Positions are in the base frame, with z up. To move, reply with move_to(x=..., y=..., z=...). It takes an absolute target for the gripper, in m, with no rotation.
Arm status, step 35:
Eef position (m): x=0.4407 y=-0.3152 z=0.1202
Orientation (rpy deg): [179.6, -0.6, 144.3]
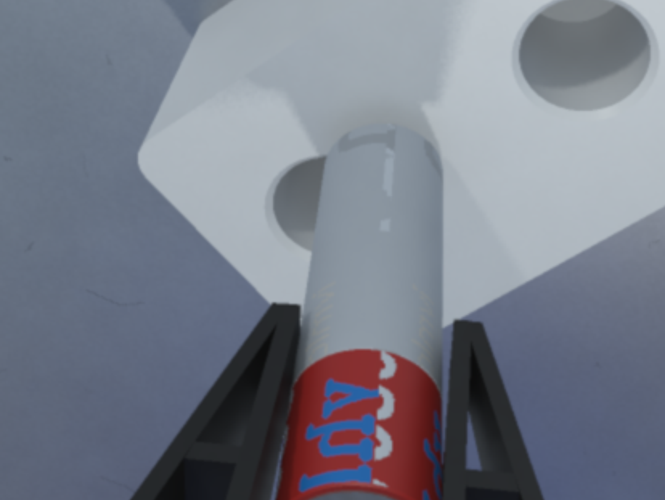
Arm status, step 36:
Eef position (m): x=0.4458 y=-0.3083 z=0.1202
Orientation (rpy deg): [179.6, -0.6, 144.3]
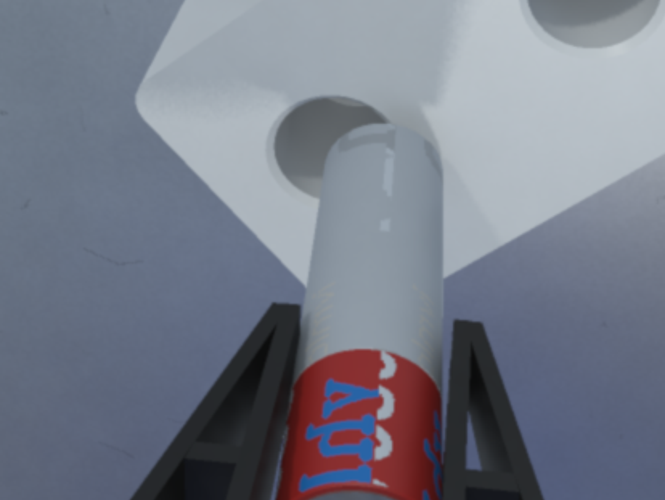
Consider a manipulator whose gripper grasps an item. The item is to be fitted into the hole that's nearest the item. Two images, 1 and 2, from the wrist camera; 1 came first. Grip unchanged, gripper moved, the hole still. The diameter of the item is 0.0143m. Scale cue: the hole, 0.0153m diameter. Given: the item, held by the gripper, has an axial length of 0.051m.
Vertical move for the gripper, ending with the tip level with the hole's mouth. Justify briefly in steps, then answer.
Now at x=0.4458 y=-0.3083 z=0.1202
Move by x=0.0000 y=0.0000 z=-0.0020
x: 0.4458 + 0.0000 = 0.4458
y: -0.3083 + 0.0000 = -0.3083
z: 0.1202 - 0.0020 = 0.1182
Final answer: move_to(x=0.4458, y=-0.3083, z=0.1182)

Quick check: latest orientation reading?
[179.6, -0.6, 144.3]

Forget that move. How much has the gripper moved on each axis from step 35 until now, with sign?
x=0.0051 y=0.0069 z=0.0000

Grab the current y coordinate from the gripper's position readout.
-0.3083 m

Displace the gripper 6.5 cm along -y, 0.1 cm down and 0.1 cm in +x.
move_to(x=0.4468, y=-0.3733, z=0.1192)
